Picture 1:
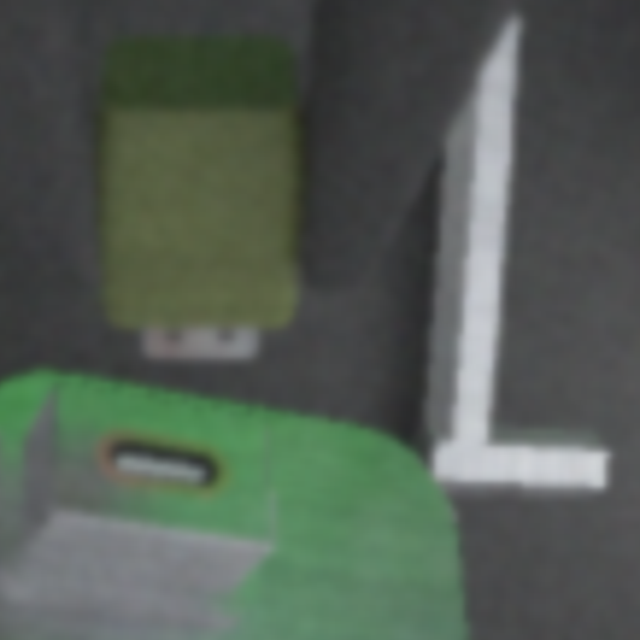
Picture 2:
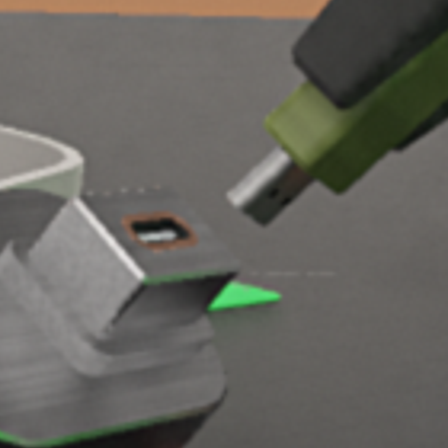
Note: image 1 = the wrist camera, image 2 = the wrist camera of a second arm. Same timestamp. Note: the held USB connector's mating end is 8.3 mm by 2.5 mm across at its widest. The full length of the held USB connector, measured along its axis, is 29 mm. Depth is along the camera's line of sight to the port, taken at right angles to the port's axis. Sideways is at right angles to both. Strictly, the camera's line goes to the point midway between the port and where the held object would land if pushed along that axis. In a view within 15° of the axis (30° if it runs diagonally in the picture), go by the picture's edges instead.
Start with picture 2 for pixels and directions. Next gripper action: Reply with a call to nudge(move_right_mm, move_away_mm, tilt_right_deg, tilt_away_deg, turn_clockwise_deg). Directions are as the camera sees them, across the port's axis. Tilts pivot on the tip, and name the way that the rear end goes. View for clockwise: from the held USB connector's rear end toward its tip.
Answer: nudge(-5.0, 1.9, -8, -19, -1)
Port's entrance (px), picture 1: (164, 463)
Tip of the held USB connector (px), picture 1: (199, 346)
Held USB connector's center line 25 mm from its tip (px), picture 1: (199, 120)
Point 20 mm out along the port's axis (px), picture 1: (268, 320)
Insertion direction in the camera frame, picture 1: [-0.35, 0.51, 0.79]
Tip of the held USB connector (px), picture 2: (245, 212)
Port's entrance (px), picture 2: (160, 230)
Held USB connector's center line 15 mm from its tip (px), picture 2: (364, 101)
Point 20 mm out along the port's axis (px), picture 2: (283, 78)
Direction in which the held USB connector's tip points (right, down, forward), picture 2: [-0.70, 0.70, 0.16]
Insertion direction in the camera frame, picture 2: [-0.49, 0.75, 0.45]
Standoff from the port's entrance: 7.9 mm
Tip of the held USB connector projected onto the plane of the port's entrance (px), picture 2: (196, 271)
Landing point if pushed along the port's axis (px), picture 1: (162, 400)
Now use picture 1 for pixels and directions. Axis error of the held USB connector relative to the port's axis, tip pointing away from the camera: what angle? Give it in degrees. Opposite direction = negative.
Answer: 11
